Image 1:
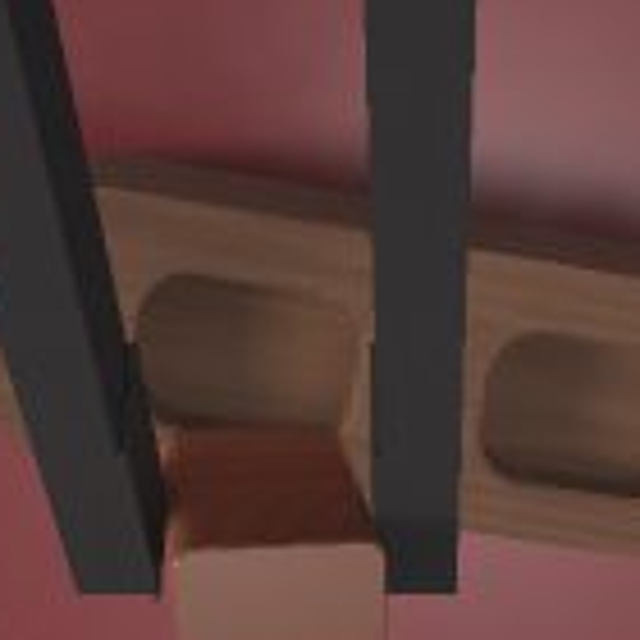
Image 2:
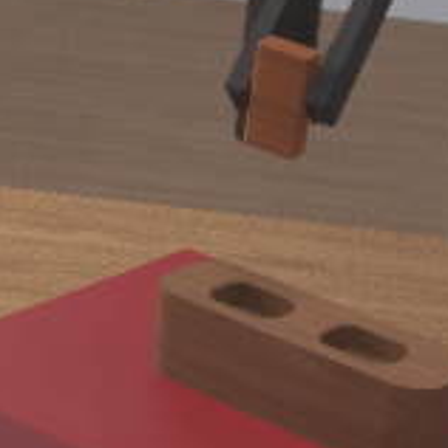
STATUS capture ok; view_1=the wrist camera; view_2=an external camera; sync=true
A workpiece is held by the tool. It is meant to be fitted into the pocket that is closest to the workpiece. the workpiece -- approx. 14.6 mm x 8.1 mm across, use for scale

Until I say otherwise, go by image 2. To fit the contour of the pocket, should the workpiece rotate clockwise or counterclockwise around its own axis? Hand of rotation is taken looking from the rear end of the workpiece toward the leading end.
clockwise
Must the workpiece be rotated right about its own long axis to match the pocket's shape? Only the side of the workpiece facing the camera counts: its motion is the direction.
no
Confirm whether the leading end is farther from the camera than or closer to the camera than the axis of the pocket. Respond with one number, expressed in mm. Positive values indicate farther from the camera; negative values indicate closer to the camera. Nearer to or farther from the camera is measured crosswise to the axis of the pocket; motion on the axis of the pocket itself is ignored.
0.4
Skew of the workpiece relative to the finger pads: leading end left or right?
left
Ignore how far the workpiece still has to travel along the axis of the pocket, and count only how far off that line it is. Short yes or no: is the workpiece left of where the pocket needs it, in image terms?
No
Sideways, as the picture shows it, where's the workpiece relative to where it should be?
Too far right
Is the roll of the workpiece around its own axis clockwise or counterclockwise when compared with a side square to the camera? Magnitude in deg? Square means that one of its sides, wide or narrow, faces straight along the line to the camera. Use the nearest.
clockwise, 25 degrees
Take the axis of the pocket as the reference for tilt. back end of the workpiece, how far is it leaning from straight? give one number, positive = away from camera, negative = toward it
-4°
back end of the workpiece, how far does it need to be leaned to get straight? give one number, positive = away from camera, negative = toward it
+4°
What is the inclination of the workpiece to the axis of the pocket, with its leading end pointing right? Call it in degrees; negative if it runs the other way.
-3
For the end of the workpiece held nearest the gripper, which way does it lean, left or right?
right
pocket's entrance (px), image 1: (249, 364)
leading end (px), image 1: (252, 474)
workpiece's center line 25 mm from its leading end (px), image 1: (279, 588)
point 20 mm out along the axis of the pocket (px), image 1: (245, 414)
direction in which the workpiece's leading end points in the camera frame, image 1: [-0.15, -0.42, 0.90]
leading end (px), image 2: (273, 147)
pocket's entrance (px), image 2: (254, 299)
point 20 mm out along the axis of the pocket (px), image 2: (260, 229)
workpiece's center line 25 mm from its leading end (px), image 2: (288, 55)
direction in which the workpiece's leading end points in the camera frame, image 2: [-0.17, 0.85, 0.50]
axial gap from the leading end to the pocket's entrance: 42.3 mm
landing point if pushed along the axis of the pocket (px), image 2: (259, 299)
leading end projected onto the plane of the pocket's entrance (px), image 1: (258, 355)
